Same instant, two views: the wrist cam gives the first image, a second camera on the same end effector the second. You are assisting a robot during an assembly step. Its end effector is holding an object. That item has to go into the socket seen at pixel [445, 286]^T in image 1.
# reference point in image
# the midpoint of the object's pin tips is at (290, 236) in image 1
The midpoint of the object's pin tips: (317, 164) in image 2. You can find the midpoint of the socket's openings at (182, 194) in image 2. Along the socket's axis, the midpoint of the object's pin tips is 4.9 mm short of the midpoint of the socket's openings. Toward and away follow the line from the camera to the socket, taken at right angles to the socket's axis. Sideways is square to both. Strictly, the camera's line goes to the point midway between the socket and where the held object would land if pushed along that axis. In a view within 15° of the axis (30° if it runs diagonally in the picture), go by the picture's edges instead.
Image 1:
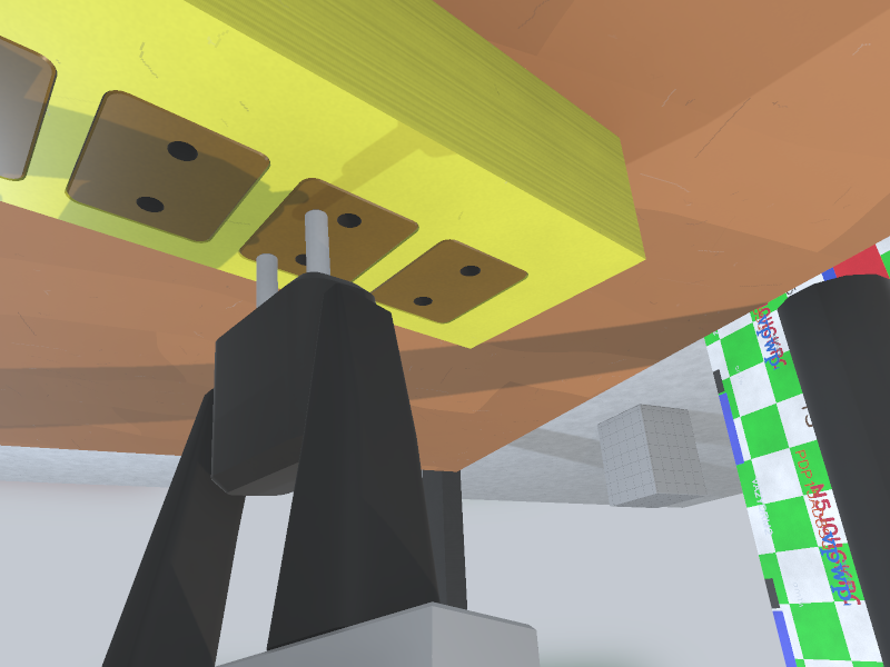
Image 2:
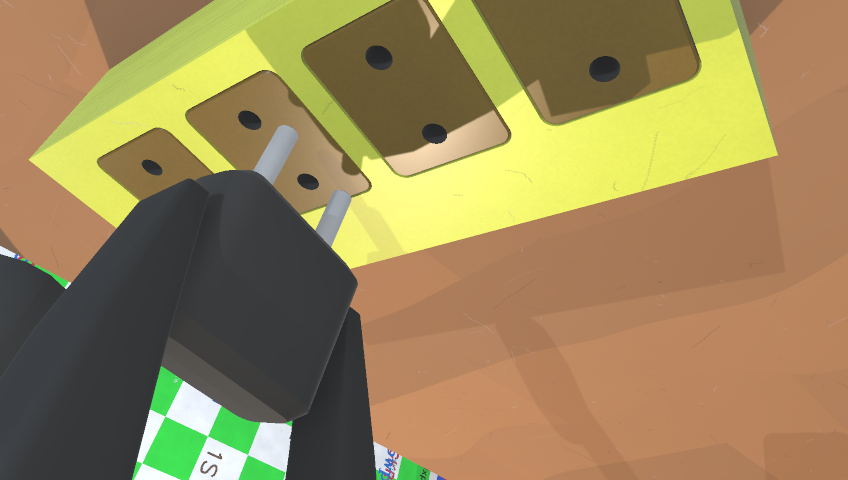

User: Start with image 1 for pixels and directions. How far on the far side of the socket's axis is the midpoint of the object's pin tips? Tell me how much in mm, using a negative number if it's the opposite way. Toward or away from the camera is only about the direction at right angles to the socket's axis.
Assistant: -27.6
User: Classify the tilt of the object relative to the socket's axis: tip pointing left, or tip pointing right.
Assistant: Left
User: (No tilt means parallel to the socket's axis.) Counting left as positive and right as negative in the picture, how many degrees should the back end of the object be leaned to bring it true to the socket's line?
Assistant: 5°
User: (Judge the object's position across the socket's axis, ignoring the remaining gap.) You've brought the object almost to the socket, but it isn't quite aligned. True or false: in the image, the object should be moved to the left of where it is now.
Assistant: False
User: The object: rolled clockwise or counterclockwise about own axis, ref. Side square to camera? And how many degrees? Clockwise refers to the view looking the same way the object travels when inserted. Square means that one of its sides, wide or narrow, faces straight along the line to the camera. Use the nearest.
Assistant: Clockwise, 32 degrees
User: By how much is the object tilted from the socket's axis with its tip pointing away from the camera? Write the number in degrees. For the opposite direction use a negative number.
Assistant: -2
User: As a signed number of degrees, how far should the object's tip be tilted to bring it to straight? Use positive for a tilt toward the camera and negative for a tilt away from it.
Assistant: -2°
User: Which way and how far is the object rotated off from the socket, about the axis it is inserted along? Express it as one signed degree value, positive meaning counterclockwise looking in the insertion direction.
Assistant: -4°
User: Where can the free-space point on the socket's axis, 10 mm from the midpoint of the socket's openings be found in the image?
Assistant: (447, 321)
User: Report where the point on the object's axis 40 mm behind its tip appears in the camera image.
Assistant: (294, 425)
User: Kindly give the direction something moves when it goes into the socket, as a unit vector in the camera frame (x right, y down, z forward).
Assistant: [-0.04, -0.90, 0.43]
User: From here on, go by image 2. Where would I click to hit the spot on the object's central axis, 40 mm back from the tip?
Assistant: (233, 330)
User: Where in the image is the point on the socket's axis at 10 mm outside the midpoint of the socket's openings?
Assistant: (163, 223)
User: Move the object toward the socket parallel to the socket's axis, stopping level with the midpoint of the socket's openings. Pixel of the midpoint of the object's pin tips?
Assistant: (324, 149)
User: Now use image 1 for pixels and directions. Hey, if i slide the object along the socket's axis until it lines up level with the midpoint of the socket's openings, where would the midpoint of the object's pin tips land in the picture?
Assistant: (292, 217)
